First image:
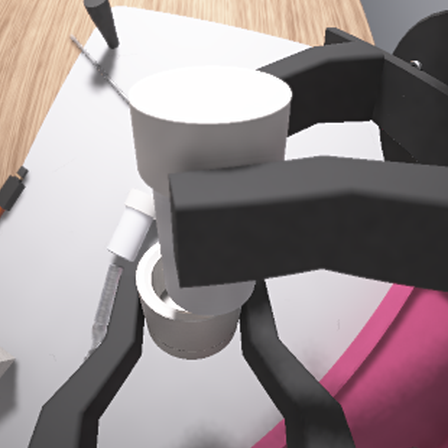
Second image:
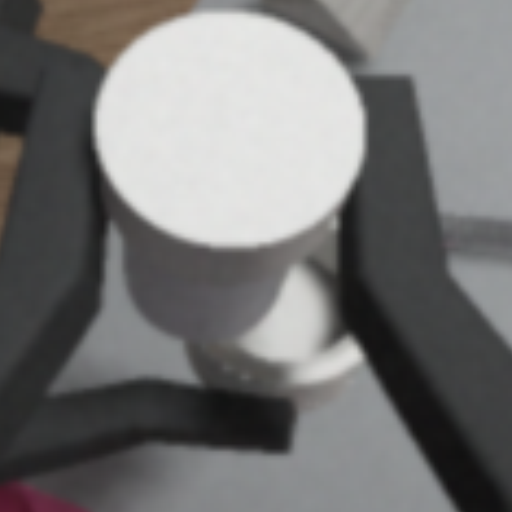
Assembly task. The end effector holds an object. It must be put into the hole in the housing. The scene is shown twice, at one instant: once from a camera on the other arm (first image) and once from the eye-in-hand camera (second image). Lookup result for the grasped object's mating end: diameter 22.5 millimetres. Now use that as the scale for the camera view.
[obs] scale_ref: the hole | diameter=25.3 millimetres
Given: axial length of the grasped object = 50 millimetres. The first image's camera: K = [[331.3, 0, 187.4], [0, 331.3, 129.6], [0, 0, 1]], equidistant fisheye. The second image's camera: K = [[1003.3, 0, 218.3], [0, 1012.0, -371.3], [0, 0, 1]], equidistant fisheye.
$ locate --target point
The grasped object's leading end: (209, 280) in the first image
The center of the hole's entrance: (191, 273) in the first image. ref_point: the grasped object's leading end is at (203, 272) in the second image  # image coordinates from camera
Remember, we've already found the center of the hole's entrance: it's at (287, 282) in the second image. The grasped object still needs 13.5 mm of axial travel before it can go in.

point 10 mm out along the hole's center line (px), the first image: (191, 253)
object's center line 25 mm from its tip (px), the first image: (210, 206)
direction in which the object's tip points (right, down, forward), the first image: [0.04, 0.89, 0.45]
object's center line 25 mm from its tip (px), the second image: (214, 211)
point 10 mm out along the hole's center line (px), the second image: (292, 263)
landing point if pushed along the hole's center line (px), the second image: (204, 297)
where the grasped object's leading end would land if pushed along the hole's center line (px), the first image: (208, 306)
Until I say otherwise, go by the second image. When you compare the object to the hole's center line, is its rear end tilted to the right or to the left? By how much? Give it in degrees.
right, 3°
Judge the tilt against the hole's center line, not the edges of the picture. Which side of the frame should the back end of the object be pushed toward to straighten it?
Left
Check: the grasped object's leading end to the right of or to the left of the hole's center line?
left
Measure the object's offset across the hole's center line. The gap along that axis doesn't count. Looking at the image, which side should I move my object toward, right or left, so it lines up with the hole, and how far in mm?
Right, 12 mm
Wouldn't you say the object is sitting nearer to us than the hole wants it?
Yes
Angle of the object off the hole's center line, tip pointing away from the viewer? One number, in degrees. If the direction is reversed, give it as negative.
-1
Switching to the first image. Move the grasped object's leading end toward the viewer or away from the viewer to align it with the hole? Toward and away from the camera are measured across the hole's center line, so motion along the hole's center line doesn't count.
away
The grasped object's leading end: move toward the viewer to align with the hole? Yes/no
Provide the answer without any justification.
no
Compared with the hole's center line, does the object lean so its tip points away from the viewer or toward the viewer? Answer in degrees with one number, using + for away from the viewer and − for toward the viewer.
-3
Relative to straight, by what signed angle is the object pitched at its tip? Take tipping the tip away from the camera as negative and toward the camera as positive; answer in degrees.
+3°
